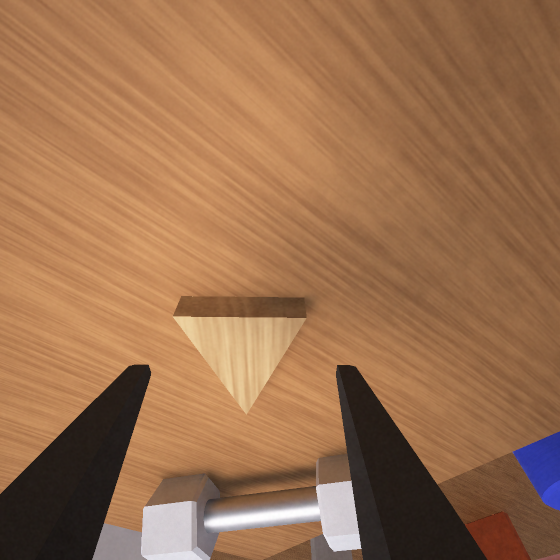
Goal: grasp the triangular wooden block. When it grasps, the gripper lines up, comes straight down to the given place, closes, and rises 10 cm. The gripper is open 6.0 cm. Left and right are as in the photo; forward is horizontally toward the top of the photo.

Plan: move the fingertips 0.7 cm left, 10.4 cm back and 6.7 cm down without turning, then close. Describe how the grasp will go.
It's held firmly, and lifts cleanly.
